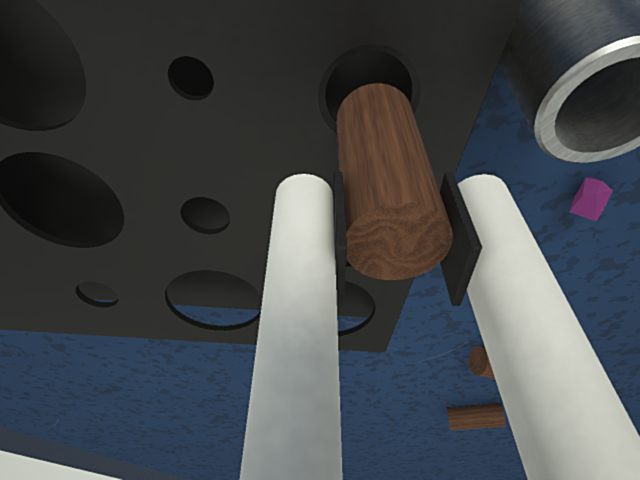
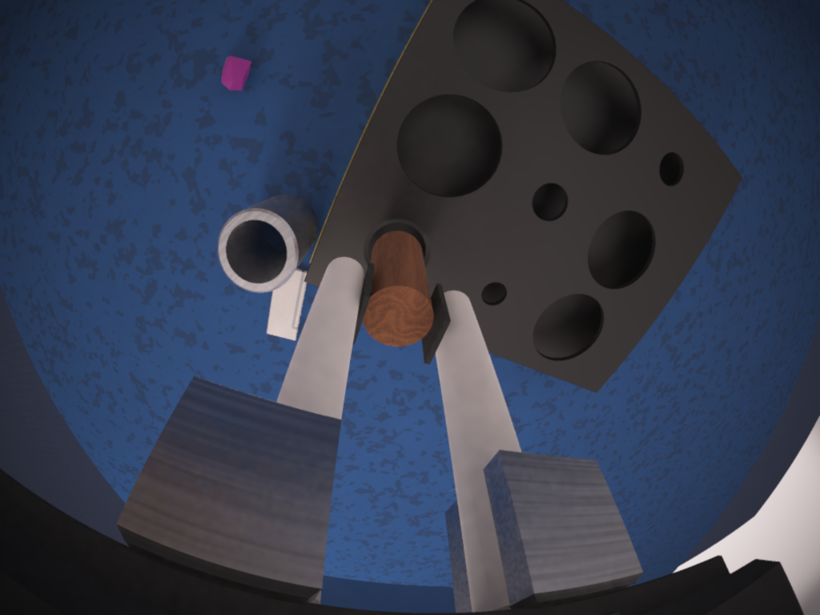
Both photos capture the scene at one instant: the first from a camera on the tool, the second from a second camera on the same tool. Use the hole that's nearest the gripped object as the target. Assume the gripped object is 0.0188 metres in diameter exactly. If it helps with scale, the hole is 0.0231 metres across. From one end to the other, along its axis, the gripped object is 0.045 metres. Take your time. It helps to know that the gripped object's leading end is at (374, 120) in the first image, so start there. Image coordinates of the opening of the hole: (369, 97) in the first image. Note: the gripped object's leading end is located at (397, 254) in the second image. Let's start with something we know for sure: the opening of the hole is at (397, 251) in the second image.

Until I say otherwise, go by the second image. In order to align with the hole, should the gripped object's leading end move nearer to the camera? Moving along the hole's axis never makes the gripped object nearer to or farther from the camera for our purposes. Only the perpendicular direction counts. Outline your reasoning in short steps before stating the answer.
The second image: tip at (397, 254), hole at (397, 251)
The first image: tip at (374, 120), hole at (369, 97)
Let g be the gap along the axis, d the offset away from the second image's camera, and s the offset to the right in the second image
s ≈ -0.1 mm
In the second image it looks 1.2 mm out along the axis: 0.36 g + 0.93 d = 1.2
In the first image it looks 5.5 mm out along the axis: 0.43 g - 0.9 d + 0.08 s = 5.5
Solving: g = 8.6 mm, d = -2.0 mm
Answer: no
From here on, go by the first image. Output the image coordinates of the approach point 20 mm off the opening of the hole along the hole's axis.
(376, 136)
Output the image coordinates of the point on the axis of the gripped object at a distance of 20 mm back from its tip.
(382, 164)
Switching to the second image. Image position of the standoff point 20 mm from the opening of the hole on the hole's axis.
(397, 272)
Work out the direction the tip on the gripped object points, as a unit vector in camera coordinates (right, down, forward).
[-0.04, -0.50, 0.87]
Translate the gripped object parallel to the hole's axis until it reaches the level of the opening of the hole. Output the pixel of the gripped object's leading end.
(397, 246)
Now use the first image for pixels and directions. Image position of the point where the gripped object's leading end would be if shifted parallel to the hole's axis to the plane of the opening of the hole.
(371, 104)
